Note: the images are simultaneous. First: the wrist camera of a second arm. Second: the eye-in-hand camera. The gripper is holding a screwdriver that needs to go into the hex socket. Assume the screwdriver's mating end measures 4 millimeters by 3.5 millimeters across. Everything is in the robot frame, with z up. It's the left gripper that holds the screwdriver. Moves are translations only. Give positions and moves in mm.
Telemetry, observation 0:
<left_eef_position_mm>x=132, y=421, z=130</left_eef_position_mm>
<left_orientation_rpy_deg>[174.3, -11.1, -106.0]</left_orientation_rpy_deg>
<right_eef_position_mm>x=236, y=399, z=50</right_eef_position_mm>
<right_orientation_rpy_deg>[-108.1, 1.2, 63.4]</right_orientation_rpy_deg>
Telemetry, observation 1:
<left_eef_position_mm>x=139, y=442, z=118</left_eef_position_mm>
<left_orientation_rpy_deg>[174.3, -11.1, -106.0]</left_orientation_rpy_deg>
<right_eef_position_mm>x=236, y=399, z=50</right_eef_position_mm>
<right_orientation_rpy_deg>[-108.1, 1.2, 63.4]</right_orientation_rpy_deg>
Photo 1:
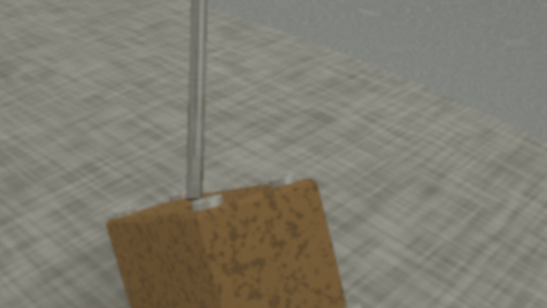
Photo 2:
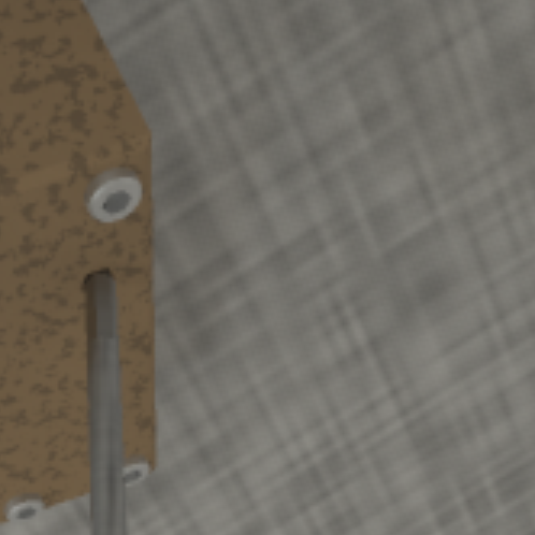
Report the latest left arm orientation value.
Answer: [174.3, -11.1, -106.0]

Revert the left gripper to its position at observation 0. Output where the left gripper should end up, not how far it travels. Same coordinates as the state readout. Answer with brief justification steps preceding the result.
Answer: Now at x=139, y=442, z=118
Move by x=-7, y=-21, z=12
x: 139 - 7 = 132
y: 442 - 21 = 421
z: 118 + 12 = 130
Answer: x=132, y=421, z=130

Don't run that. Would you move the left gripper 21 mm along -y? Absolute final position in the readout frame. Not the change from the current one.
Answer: x=139, y=421, z=118
